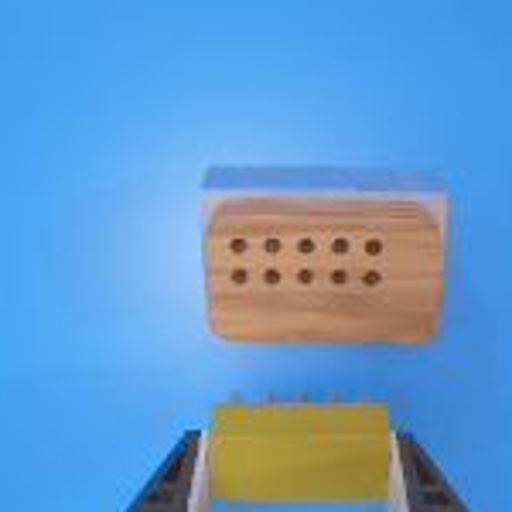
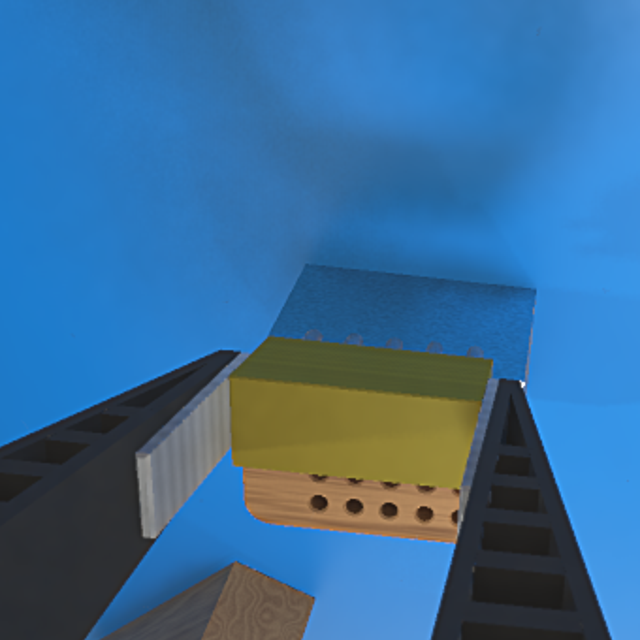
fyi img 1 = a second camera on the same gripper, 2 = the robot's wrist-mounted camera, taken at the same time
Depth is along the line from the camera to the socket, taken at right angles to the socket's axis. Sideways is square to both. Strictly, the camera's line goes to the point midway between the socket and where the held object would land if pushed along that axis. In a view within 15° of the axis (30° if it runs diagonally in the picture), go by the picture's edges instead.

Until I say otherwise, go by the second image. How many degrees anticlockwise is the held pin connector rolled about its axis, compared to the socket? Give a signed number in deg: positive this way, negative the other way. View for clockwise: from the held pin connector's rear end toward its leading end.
0
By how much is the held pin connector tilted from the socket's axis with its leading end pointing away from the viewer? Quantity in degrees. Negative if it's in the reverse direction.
0
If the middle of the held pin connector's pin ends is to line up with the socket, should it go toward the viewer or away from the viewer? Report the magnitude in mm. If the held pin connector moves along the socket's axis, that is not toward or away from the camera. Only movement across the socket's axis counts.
away, 35.2 mm
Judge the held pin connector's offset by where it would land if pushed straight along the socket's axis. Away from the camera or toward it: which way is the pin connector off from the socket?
toward
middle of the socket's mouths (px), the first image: (306, 262)
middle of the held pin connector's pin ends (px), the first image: (298, 409)
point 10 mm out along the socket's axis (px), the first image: (306, 277)
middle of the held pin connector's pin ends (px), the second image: (394, 362)
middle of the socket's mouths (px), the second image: (389, 496)
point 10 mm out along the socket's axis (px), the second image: (377, 525)
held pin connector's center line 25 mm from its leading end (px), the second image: (357, 429)
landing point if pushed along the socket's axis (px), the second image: (402, 347)
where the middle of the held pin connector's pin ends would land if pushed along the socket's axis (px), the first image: (298, 396)
